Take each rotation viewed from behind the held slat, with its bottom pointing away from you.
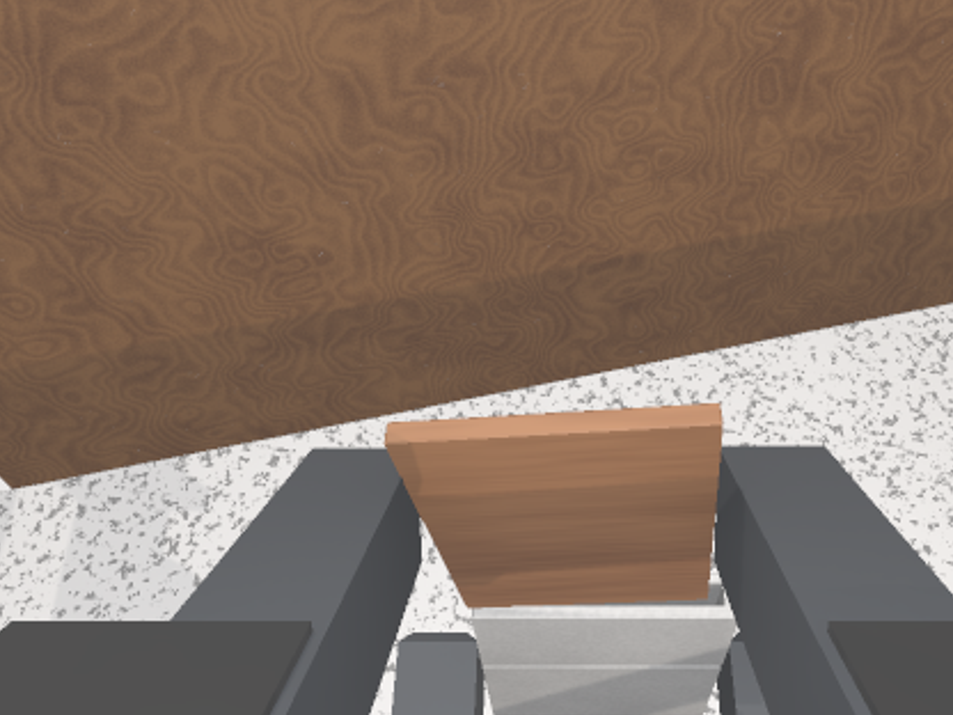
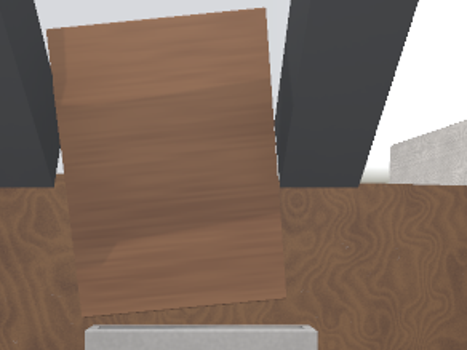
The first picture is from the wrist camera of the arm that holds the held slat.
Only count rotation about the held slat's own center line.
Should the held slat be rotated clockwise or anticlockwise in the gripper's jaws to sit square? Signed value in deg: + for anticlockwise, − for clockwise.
-0.1

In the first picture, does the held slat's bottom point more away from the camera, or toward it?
away
